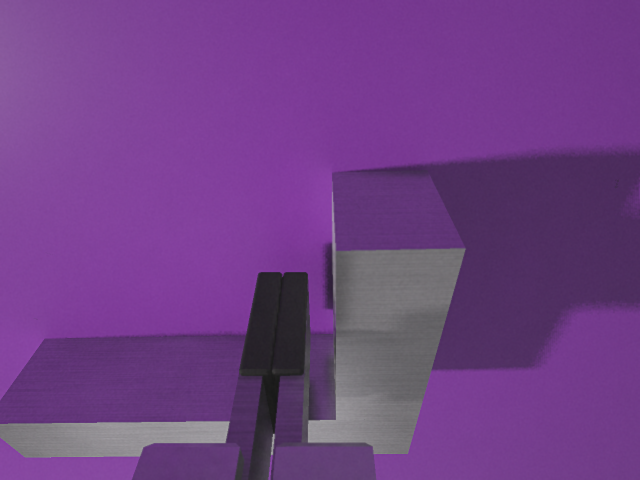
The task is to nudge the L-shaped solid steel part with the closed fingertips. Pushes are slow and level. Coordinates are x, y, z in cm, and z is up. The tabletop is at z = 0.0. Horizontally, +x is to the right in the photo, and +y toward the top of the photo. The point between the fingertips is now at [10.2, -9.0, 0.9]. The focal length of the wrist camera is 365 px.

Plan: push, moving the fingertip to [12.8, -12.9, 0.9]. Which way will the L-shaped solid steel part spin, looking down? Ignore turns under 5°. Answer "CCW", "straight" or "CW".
CW

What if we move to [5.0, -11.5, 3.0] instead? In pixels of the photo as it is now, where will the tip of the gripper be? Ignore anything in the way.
[95, 428]

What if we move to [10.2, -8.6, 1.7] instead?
[283, 321]

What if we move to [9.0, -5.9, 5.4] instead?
[147, 414]
